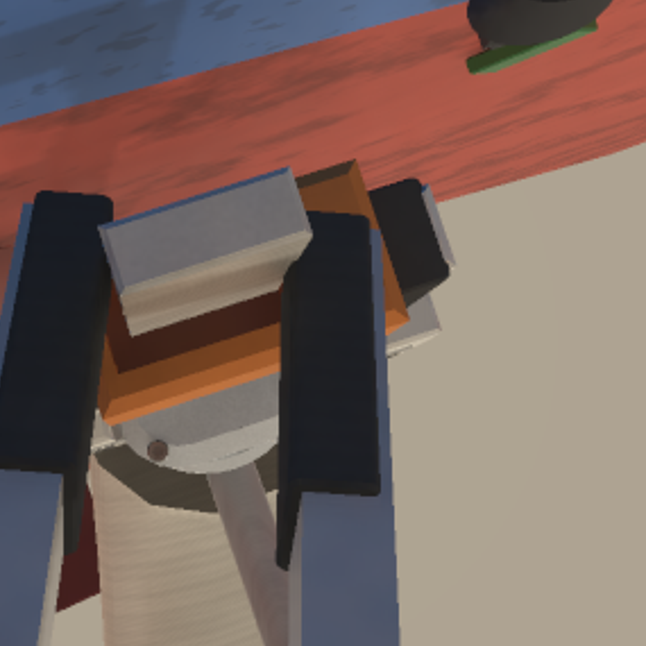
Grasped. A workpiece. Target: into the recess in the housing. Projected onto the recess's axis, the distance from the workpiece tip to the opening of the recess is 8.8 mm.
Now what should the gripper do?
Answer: It's lined up and straight, so push it straight in.
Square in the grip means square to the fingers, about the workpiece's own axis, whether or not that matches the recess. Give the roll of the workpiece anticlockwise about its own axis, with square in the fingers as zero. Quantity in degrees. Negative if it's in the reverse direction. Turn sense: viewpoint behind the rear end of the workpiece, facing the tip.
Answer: 22.2
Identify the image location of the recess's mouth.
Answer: (193, 300)
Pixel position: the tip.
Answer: (195, 287)
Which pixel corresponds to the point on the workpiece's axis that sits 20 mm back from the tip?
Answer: (199, 267)
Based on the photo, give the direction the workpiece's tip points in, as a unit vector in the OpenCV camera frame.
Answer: [-0.04, 0.08, 1.00]
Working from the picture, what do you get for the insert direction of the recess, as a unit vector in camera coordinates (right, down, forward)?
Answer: [-0.03, 0.09, 1.00]
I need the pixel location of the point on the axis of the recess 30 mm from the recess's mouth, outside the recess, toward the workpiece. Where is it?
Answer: (196, 269)
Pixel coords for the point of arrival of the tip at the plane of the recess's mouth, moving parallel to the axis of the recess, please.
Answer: (194, 295)
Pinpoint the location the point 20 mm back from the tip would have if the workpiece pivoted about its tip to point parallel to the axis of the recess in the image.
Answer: (198, 265)
